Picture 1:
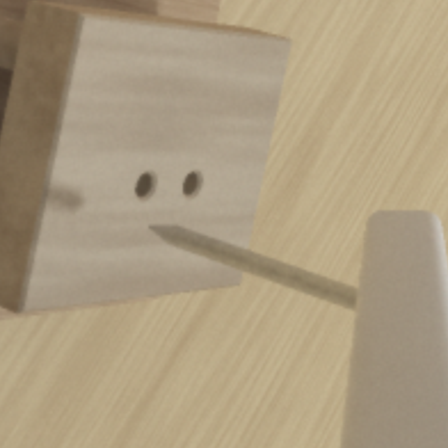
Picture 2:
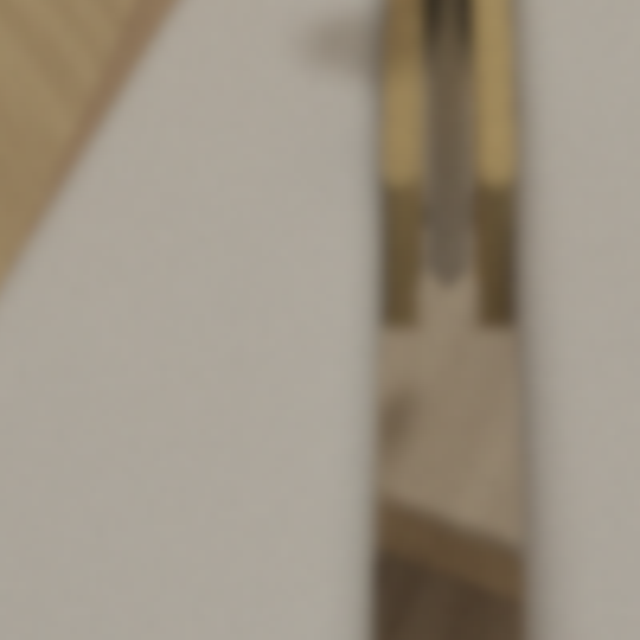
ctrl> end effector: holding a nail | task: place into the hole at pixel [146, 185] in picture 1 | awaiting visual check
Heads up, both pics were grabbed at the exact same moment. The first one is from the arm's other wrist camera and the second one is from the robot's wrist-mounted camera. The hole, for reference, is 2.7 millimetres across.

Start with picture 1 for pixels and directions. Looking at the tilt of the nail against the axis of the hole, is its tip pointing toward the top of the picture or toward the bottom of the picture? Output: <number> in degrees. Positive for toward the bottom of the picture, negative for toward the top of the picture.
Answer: 0
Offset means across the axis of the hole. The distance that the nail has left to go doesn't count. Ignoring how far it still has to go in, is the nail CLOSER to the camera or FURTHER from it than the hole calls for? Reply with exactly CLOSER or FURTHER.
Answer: CLOSER
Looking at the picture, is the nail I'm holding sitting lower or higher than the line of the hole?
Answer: lower
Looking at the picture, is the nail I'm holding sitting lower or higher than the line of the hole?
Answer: lower
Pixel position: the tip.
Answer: [149, 226]
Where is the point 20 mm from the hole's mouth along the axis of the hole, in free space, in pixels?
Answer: [301, 237]
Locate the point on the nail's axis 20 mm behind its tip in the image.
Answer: [314, 284]
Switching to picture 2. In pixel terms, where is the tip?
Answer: [448, 288]
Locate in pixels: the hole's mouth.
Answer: [447, 211]
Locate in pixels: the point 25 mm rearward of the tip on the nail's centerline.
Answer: [448, 58]
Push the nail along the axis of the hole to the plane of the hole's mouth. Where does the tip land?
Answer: [448, 338]
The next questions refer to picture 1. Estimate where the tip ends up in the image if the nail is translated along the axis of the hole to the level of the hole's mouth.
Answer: [101, 209]
